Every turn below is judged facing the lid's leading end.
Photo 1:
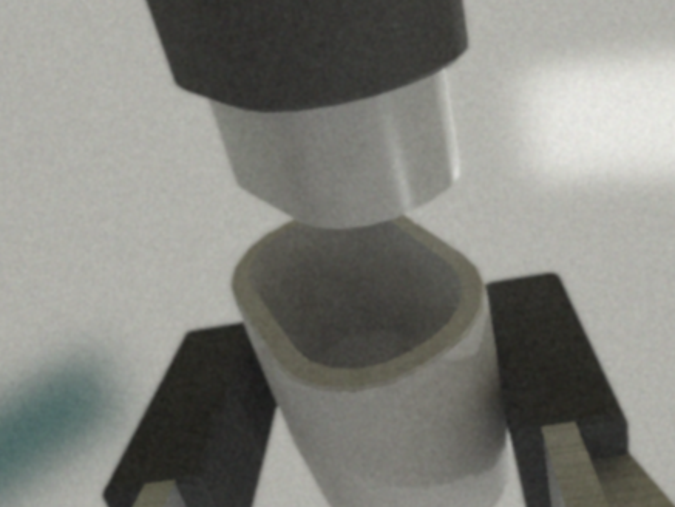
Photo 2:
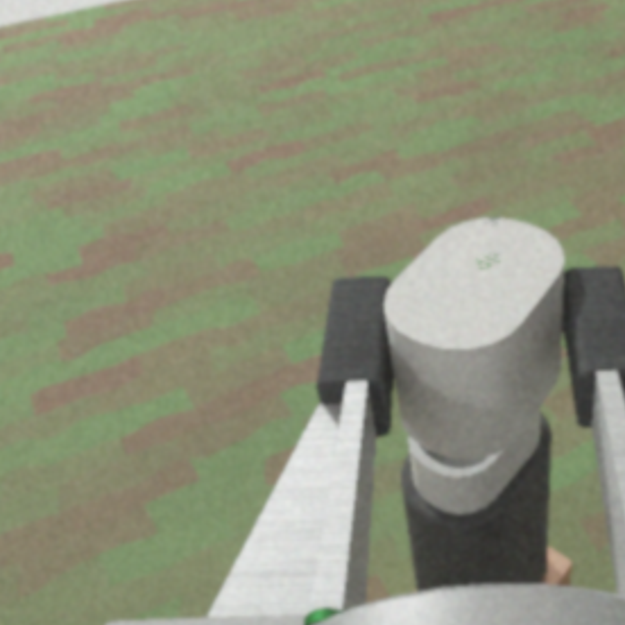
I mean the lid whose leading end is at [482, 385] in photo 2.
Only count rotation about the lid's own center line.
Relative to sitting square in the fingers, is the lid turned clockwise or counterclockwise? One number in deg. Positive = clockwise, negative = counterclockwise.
-32
